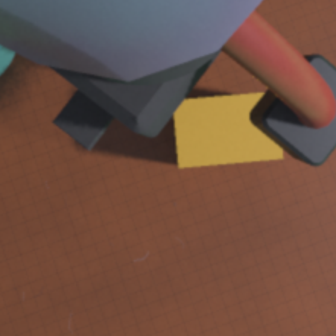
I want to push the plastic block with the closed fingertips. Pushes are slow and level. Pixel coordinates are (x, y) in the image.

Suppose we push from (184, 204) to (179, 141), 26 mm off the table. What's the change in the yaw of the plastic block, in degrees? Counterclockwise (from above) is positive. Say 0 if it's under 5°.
-29
